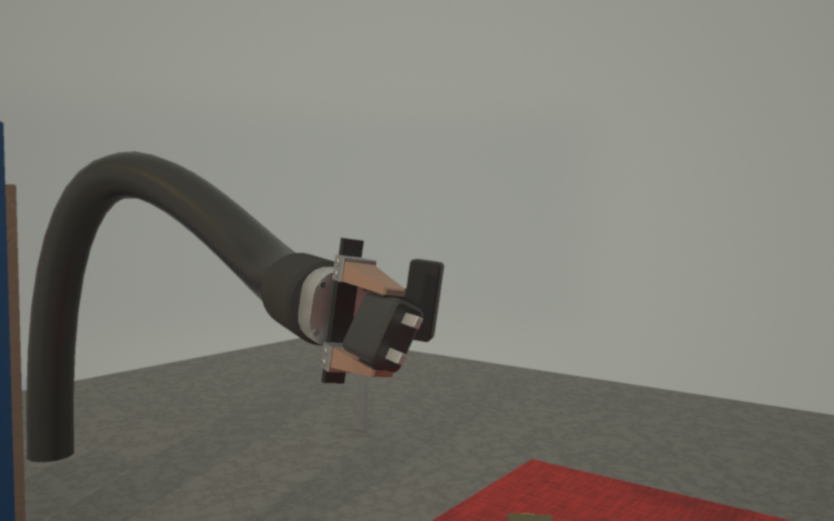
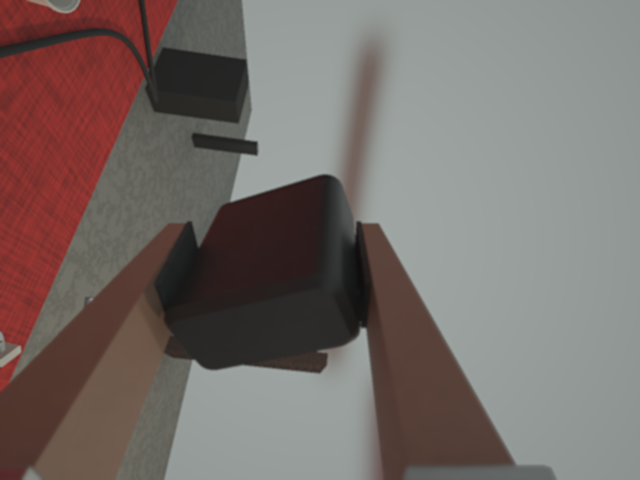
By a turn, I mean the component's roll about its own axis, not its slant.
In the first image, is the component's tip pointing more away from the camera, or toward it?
toward
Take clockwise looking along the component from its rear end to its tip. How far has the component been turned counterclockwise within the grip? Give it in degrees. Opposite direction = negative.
19
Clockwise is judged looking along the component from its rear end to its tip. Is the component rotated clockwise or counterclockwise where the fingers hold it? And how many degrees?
counterclockwise, 19 deg
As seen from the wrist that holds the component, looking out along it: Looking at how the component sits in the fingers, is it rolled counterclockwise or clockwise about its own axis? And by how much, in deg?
counterclockwise, 19 deg
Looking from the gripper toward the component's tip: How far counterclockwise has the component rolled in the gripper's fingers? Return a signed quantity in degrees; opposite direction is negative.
19
